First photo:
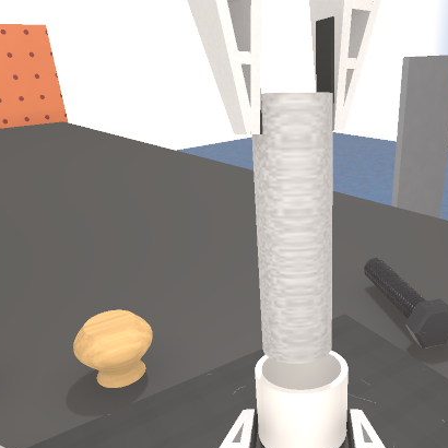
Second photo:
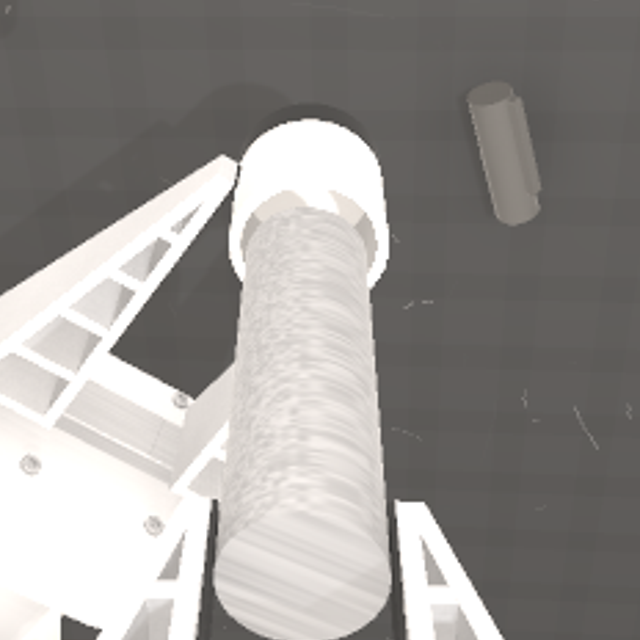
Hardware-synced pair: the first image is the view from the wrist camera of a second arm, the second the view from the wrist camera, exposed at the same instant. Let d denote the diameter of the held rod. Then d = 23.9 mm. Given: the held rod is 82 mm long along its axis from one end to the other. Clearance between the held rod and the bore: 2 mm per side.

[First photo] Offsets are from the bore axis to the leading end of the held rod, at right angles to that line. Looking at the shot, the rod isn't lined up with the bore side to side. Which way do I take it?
Right
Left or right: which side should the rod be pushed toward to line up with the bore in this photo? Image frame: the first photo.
right
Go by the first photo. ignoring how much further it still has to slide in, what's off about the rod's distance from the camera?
it's too far
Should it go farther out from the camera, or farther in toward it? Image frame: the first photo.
Farther in toward the camera, 1 mm.
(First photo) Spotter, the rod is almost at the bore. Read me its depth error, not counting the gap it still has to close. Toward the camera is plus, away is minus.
-1 mm
